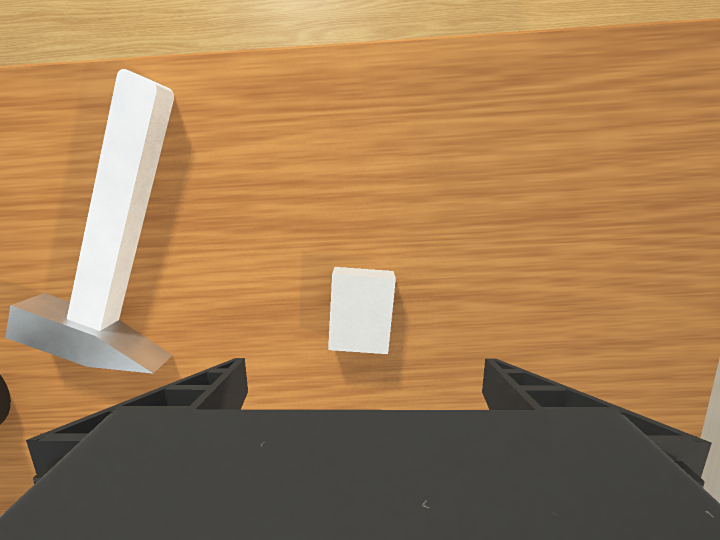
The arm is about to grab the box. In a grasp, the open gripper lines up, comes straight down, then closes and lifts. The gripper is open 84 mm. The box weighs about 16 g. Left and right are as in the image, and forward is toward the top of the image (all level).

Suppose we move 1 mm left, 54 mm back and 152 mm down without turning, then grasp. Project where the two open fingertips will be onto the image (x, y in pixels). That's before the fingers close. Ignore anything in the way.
[311, 330] and [413, 330]

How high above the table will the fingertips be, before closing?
7 mm

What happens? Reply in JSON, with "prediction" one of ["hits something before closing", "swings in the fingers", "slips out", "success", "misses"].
{"prediction": "success"}
